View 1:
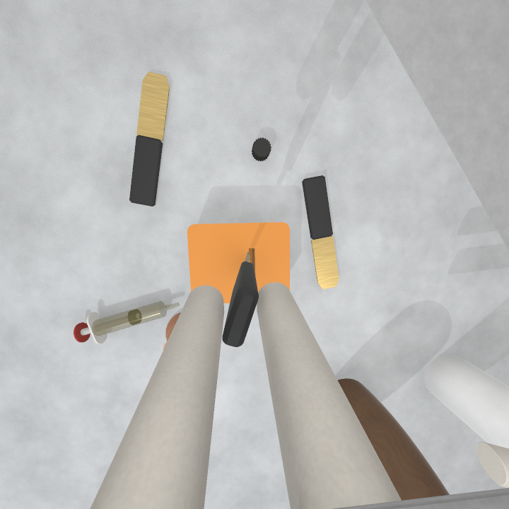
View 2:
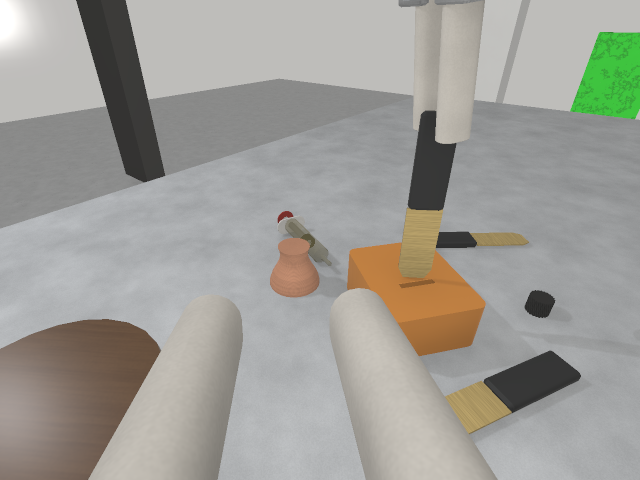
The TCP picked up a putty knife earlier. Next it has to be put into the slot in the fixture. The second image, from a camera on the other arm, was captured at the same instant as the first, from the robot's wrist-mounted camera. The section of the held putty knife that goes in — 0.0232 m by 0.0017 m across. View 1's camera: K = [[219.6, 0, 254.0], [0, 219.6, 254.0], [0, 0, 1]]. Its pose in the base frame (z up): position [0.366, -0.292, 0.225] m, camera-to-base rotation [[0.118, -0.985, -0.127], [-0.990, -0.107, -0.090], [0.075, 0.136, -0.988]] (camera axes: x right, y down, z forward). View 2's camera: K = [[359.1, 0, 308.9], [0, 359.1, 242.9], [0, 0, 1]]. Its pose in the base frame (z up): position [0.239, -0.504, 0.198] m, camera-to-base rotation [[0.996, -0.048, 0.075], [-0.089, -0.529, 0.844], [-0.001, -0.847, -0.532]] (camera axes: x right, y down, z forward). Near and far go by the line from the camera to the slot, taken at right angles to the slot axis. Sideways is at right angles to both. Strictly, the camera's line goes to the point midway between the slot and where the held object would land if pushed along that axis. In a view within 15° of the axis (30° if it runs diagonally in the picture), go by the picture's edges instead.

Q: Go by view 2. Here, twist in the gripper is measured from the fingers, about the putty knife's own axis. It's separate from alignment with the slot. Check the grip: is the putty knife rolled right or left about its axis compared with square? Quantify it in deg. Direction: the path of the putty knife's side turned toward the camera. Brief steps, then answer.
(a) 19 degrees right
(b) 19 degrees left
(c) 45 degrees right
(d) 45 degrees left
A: Across its tip, its midline runs from x=402, y=276 to x=423, y=277
Square in the fingers, that would run from x=403, y=278 to x=422, y=275
So it's rolled about 19° left
Answer: b

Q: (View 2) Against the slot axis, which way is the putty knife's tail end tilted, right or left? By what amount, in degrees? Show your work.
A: Tip at x=413, y=277
50 mm back along its center line: x=423, y=215
If it were straight, that would be at x=424, y=216
The difference has a component of 1.1 px left
At about 1.58 px/mm, that's 1.1 / 1.58 = 0.7 mm
Its tail end leans asin(0.7 / 50) = 1° that way, so its tip points right
Answer: 1 degree left

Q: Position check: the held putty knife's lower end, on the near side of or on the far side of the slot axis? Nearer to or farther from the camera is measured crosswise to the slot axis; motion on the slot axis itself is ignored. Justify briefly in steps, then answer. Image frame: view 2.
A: Tip at x=413, y=277, slot at x=417, y=283
Gap along the axis ≈ 0.5 mm
Pushed straight in, it lands at x=412, y=277
Its miss has a component of 4.5 px to the far side
Scale that way ≈ 0.81 px/mm
Offset = 4.5 / 0.81 = 5.6 mm
Answer: far side

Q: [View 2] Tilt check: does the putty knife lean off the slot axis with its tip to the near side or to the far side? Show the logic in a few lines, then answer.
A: If it were straight, the putty knife would be seen about 54° from end-on
It's seen about 57° from end-on
Its tail end leans 57 - 54 = 3° to the far side, so its tip points to the near side
Answer: near side

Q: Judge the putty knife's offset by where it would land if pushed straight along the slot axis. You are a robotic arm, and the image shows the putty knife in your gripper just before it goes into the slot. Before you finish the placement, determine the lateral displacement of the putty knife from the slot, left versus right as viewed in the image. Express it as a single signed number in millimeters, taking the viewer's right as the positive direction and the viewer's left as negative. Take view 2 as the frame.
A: -3.7 mm

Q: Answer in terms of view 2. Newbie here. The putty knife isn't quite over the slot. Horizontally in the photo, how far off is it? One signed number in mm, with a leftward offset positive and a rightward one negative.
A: +3.7 mm

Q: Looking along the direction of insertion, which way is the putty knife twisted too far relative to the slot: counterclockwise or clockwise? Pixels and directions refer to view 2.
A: clockwise

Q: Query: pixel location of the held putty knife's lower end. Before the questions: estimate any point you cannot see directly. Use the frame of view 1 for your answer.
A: x=244, y=263

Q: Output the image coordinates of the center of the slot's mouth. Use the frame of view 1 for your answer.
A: x=252, y=263

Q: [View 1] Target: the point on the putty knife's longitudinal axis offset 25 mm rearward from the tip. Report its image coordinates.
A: x=243, y=269

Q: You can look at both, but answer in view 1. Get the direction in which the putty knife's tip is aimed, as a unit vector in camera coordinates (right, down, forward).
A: [-0.03, -0.13, 0.99]

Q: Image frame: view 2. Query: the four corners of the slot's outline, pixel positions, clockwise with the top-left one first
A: x=398, y=283, x=432, y=278, x=435, y=282, x=401, y=287

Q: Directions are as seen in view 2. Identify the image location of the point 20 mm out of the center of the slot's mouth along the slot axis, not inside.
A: x=421, y=260

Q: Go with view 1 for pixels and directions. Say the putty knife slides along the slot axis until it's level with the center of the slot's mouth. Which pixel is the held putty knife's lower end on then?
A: x=244, y=263
